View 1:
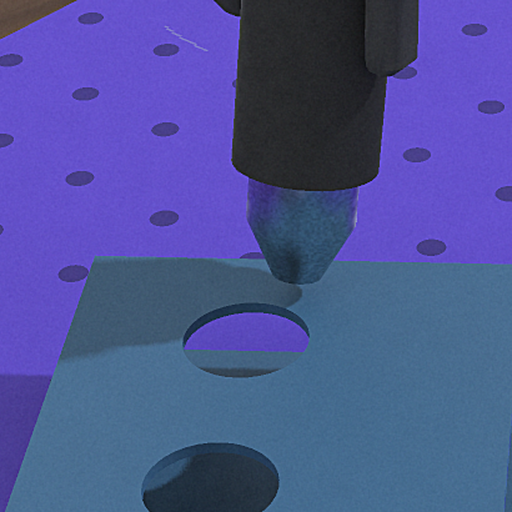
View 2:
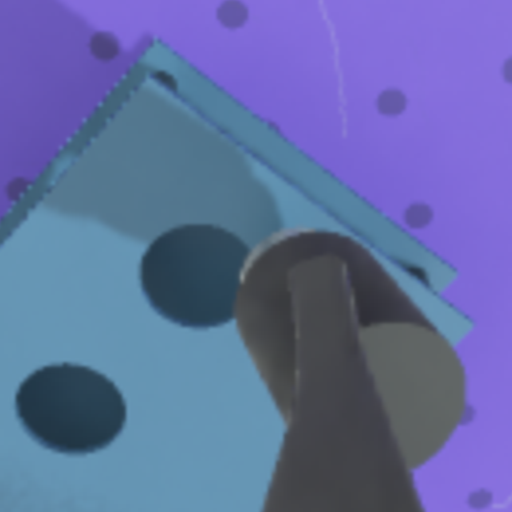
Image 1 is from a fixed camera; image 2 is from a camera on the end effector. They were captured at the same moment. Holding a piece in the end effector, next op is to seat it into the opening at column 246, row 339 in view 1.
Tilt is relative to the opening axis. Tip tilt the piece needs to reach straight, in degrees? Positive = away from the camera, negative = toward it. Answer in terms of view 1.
+11°
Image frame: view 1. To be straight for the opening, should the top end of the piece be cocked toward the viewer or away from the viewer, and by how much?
Toward the viewer, 11°
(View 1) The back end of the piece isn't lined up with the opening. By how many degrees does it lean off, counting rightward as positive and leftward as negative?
+8°
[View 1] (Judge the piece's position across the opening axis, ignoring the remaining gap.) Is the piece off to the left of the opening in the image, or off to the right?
It's off to the right.
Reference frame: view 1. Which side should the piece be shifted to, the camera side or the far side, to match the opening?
The camera side, 11 mm.
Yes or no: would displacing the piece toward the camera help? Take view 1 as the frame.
Yes
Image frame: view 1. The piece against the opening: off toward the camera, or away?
away
